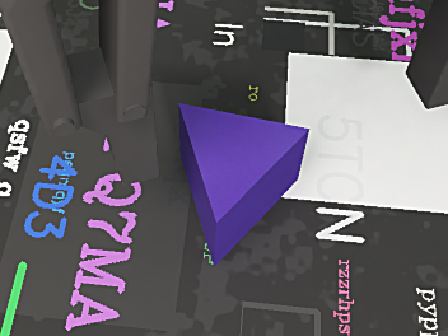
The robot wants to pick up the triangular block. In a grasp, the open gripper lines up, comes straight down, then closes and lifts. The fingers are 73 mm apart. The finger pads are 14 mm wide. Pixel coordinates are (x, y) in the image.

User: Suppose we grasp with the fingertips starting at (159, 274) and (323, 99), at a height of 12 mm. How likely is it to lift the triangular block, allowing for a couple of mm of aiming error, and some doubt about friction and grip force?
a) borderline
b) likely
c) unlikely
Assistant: a
